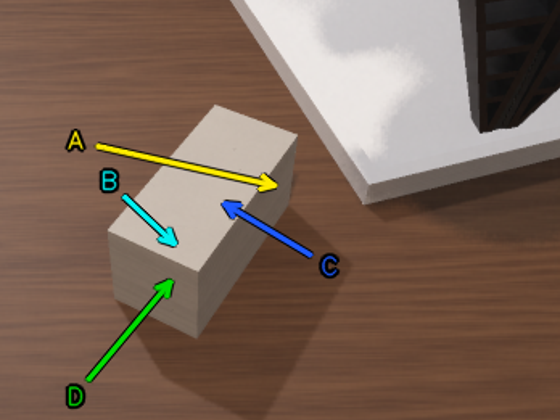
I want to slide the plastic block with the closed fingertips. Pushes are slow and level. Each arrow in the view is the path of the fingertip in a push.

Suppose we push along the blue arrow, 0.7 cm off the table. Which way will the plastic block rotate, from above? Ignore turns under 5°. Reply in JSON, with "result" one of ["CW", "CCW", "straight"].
{"result": "CCW"}
